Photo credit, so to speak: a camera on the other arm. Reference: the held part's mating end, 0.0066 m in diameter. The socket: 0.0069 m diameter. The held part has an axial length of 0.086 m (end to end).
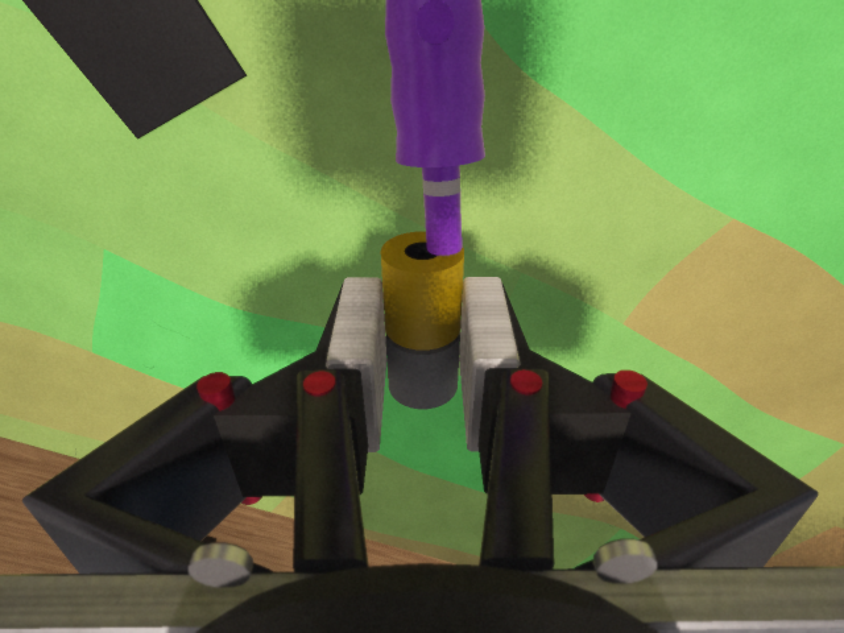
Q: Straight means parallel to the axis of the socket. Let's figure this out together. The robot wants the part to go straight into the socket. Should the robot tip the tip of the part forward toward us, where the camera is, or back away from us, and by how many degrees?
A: Back away from us, 8.4 degrees.
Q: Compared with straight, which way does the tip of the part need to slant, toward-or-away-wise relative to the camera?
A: Away from the camera
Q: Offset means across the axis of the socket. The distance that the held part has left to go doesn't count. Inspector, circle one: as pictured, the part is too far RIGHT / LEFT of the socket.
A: Right
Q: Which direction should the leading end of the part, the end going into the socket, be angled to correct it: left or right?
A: left
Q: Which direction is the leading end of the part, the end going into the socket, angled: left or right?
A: right
